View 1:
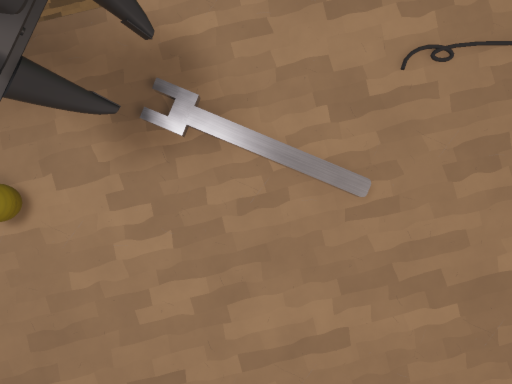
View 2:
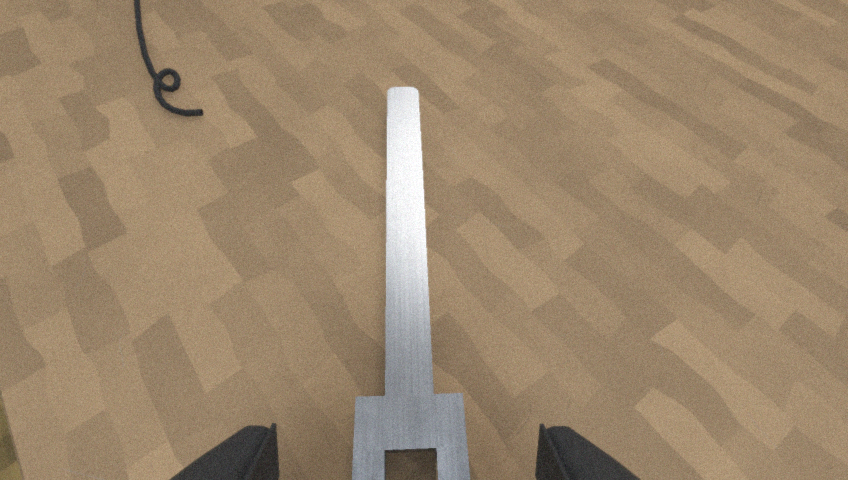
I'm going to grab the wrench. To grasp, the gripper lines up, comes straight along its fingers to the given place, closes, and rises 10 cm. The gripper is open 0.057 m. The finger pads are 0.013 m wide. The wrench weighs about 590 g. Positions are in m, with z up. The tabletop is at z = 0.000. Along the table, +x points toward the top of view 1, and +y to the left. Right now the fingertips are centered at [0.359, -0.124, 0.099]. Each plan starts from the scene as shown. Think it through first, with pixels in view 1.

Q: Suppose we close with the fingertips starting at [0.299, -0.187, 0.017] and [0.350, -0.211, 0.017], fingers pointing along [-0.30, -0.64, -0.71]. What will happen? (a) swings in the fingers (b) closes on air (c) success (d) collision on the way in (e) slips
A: Open fingertips: [223, 159] and [246, 110]
Their height above the table: 0.017 m
Way in: clear.
The fingers overlap it by 0.001 m from their tips.
They meet a corner or a slope.
That's too steep for friction to hold.
Answer: e

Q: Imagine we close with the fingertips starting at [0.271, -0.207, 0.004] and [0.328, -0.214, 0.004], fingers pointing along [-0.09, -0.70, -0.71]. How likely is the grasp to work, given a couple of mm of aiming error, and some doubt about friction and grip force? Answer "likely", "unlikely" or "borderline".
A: Open fingertips: [242, 186] and [249, 134]
Their height above the table: 0.004 m
Way in: a finger hits the wrench at [233, 130].
Answer: unlikely
